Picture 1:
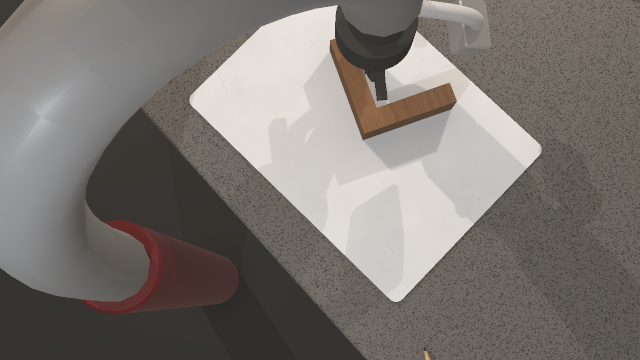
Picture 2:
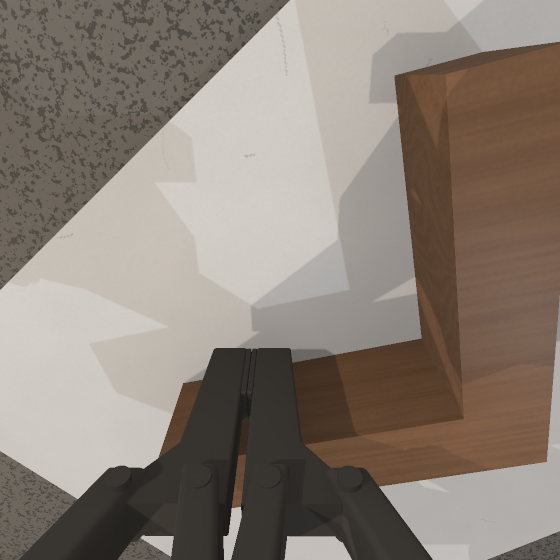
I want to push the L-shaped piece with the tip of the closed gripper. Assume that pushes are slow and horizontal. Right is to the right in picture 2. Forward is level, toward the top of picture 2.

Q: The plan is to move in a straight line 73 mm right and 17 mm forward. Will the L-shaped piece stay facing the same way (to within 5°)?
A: Yes.

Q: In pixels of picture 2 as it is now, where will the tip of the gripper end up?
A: (521, 312)

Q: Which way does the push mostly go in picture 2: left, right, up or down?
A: right

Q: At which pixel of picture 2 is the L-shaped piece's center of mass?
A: (389, 351)

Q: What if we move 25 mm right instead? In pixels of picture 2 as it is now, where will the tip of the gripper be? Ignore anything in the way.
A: (338, 361)
